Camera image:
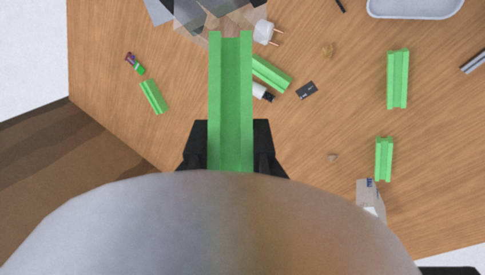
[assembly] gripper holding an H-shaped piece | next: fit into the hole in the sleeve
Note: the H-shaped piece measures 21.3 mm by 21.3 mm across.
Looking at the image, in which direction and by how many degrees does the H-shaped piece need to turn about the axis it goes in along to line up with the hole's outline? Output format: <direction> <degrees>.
counterclockwise 34

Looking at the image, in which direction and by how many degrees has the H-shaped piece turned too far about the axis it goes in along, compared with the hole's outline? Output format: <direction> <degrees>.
clockwise 34

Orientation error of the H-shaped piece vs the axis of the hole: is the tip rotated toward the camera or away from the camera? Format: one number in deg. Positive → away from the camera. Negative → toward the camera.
0

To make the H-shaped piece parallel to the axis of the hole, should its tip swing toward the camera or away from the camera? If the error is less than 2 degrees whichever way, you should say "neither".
neither

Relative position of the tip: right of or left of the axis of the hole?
right

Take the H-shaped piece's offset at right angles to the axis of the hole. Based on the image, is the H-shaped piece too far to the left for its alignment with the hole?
No

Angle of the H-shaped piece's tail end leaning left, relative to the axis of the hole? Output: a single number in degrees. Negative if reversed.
0

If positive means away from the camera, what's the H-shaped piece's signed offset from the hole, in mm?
-9.3 mm

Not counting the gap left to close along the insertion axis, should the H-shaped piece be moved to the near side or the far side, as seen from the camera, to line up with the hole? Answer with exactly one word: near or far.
far
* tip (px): (231, 42)
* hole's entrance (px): (221, 34)
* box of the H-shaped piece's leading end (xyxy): [209, 30, 251, 52]
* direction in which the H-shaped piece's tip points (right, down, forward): [0.00, -0.99, 0.13]
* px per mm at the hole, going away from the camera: 1.0
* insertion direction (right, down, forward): [-0.01, -0.99, 0.13]
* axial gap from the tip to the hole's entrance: 10.1 mm
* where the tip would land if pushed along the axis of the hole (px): (231, 25)
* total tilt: 0 degrees
